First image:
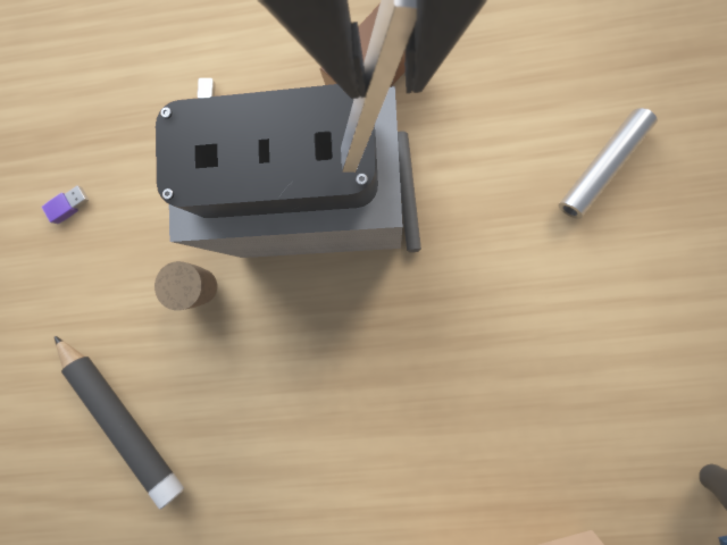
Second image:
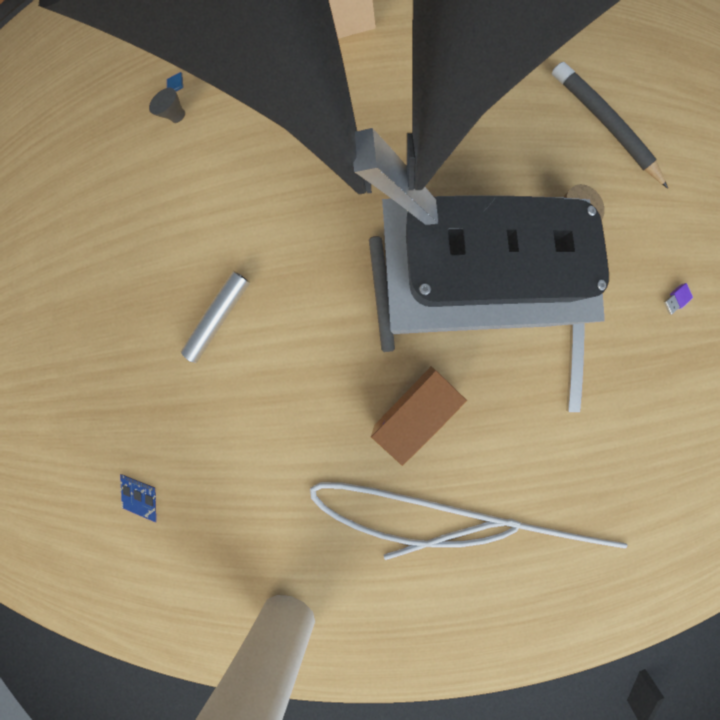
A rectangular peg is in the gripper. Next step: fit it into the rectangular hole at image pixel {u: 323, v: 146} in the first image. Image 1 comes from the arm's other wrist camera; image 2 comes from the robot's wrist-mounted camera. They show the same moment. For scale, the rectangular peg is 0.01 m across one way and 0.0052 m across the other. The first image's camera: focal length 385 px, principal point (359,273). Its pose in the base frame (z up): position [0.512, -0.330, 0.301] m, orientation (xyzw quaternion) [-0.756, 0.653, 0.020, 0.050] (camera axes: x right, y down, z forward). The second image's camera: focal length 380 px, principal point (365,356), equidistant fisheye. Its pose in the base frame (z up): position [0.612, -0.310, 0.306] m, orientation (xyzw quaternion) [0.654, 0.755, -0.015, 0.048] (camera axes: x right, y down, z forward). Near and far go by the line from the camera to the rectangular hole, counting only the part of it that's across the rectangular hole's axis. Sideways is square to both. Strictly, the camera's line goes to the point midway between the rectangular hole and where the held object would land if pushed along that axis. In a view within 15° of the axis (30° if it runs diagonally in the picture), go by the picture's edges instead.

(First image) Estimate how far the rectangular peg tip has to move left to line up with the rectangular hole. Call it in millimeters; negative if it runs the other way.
6.8
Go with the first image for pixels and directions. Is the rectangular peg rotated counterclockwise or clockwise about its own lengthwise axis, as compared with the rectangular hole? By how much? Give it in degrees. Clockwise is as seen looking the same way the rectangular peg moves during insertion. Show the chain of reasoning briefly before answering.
Across its lower end, its midline runs from (341,159) to (355,159)
Matched to the rectangular hole, that would run from (341,159) to (355,159)
So it's rolled about 0°
Answer: 0°
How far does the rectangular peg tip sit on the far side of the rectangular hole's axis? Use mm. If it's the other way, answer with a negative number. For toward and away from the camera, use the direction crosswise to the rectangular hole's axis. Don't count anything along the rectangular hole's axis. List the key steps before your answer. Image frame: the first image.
The first image: lower end at (348,159), rectangular hole at (323,146)
The second image: lower end at (430,211), rectangular hole at (456,241)
Let g be the gap along the axis, d the offset away from the first image's camera, and s the offset to the right in the first image
s ≈ 6.8 mm
In the first image it looks -8.4 mm out along the axis: 0.4 g + 0.91 d - 0.05 s = -8.4
In the second image it looks 5.3 mm out along the axis: 0.3 g - 0.57 d - 0.77 s = 5.3
Solving: g = 10.0 mm, d = -13.2 mm
Answer: -13.2
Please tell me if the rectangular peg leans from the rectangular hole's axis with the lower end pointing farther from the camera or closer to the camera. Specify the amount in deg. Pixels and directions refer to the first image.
0°
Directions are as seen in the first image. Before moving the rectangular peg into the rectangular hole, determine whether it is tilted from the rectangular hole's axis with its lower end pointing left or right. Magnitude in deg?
Left, 18°
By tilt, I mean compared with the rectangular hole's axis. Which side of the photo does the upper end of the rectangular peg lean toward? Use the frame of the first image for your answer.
The right.
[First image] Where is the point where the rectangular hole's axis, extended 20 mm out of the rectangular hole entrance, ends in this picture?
(312,124)
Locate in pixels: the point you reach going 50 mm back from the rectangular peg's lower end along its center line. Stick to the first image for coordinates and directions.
(379,67)
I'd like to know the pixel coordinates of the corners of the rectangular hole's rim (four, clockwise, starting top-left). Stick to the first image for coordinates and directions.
(314,133), (330,131), (332,159), (315,160)
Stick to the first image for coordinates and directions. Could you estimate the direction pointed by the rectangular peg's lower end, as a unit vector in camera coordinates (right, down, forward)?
[-0.18, 0.17, 0.97]
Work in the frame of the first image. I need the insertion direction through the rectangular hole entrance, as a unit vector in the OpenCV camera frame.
[0.10, 0.05, 0.99]
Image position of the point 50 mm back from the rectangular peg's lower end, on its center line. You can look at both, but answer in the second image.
(394,177)
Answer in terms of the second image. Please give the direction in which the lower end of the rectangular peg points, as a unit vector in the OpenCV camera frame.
[0.36, -0.16, 0.92]
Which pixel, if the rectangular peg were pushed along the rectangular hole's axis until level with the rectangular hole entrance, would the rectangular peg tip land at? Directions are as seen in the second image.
(428,219)
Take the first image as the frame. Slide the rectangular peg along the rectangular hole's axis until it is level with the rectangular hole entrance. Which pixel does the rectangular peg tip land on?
(351,168)
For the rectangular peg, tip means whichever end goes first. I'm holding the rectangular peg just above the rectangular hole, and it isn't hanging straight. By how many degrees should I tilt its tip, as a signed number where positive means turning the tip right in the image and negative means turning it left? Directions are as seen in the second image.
-12°
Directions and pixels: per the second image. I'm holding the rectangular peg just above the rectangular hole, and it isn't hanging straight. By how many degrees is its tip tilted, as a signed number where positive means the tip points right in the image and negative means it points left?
12°
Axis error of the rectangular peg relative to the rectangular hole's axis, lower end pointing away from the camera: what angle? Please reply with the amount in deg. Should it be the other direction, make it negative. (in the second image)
13
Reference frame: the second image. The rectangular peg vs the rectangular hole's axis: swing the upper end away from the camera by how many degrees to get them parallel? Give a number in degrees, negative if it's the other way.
13
